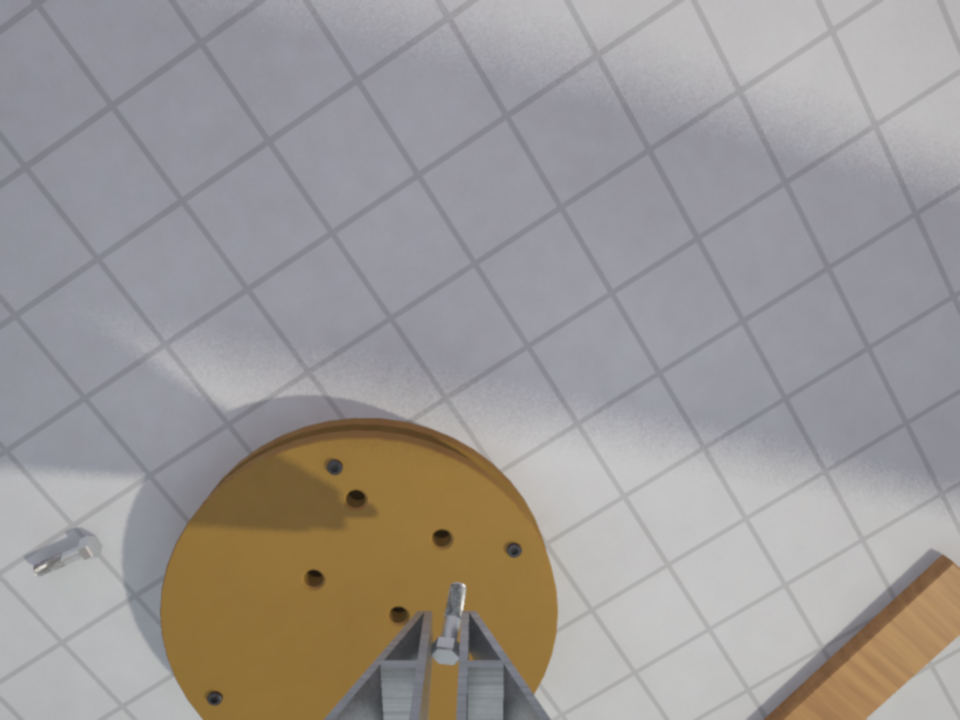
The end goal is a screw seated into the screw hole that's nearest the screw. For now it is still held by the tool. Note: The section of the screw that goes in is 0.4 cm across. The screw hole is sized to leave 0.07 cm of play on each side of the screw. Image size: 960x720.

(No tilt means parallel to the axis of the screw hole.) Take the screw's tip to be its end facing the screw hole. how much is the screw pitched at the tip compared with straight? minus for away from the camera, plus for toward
+20.8°

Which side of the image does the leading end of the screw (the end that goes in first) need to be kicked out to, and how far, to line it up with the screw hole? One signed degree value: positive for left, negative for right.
10.6°

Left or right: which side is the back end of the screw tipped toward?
Left

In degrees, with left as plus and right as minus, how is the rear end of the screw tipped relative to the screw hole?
+10.6°

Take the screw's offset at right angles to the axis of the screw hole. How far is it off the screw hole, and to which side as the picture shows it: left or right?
3.9 mm to the right
